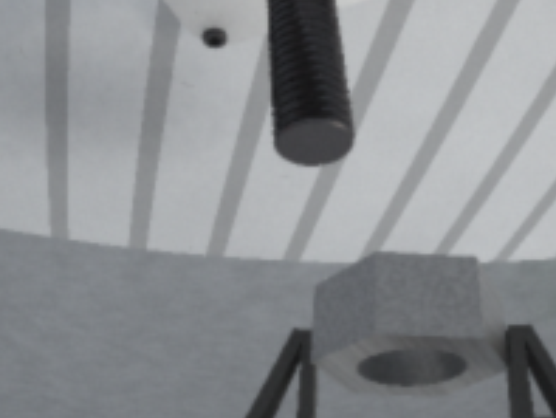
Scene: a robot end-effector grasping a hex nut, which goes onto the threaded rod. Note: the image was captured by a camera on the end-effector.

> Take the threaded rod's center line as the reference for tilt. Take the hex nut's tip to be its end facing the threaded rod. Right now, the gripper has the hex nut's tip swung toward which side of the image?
Right
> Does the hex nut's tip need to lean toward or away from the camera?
It needs to lean toward the camera.
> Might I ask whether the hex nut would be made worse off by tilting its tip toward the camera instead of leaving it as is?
No
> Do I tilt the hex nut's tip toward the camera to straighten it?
Yes.
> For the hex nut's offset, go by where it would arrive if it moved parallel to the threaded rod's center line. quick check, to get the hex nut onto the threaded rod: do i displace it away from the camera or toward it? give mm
away from the camera, 8.0 mm
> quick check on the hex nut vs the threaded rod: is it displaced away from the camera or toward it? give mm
toward the camera, 8.0 mm
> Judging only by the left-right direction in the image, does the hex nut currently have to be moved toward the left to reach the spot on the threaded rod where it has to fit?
Yes
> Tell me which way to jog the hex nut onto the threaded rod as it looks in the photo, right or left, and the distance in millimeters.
Left, 12.6 millimeters
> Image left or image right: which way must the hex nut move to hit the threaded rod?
Image left
